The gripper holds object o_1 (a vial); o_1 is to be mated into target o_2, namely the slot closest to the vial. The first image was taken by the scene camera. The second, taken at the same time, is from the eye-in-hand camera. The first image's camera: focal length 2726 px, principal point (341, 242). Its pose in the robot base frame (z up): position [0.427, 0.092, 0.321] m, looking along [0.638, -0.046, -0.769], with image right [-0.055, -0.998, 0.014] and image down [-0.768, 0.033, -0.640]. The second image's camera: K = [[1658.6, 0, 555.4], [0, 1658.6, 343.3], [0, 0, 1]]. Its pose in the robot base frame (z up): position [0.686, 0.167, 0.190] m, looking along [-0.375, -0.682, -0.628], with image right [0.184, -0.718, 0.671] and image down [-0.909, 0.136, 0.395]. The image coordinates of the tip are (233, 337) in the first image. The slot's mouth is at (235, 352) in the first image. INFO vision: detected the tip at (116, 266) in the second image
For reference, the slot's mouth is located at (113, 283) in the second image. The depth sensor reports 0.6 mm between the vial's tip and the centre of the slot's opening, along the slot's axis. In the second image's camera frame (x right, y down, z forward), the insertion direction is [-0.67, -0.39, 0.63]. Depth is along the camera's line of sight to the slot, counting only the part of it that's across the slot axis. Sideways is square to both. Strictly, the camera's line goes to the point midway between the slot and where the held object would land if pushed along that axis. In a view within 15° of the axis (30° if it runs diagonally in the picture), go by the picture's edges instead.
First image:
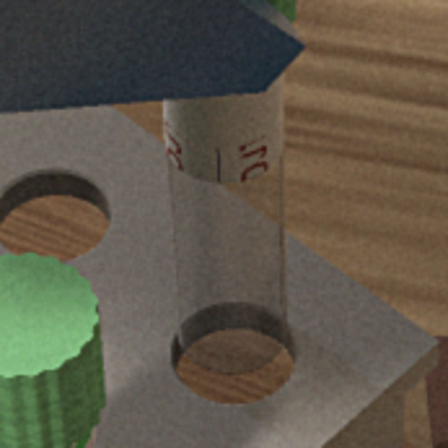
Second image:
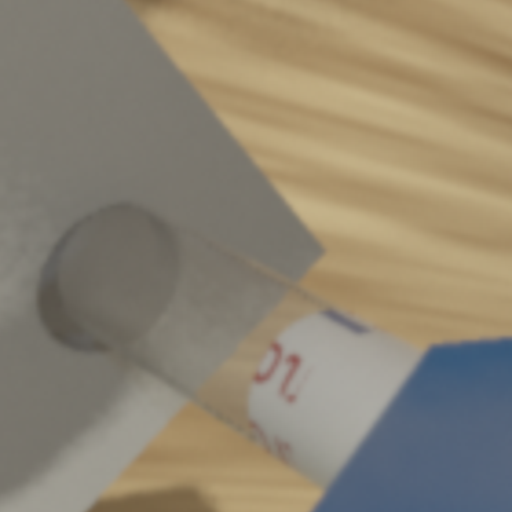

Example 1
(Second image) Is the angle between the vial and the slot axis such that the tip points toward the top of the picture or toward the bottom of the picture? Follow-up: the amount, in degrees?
3° down

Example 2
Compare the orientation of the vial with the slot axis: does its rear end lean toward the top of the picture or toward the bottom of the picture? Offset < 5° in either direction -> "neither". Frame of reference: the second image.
neither

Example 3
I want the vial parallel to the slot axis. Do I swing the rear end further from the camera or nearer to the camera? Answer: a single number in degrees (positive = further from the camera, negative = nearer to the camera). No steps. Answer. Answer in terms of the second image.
3

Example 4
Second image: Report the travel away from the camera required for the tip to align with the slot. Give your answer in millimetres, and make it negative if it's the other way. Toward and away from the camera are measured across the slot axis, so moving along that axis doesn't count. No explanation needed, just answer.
1

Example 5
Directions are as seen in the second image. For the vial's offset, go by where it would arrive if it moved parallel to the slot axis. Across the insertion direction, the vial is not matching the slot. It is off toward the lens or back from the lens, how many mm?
Toward the lens, 1 mm.
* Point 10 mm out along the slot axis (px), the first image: (233, 300)
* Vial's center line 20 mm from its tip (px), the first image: (228, 219)
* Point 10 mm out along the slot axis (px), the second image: (169, 324)
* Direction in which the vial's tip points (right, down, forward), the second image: [-0.68, -0.33, 0.66]
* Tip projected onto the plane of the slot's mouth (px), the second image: (113, 264)
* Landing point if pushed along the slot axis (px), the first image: (233, 340)
